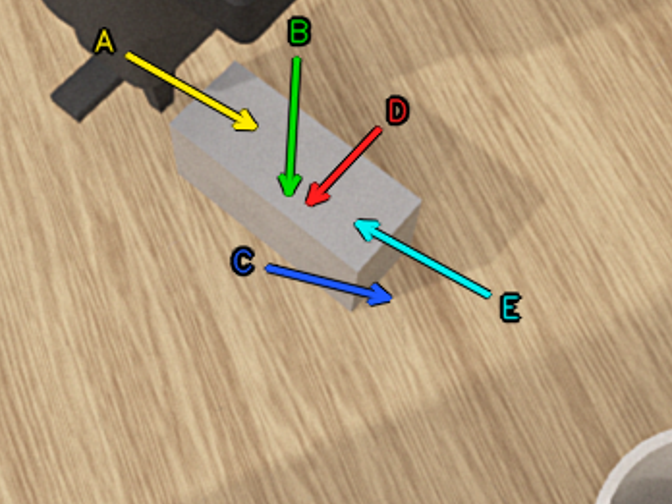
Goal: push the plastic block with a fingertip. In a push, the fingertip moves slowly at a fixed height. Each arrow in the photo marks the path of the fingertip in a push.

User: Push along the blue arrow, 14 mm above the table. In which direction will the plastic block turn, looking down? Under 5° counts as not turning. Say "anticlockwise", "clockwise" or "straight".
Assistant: anticlockwise
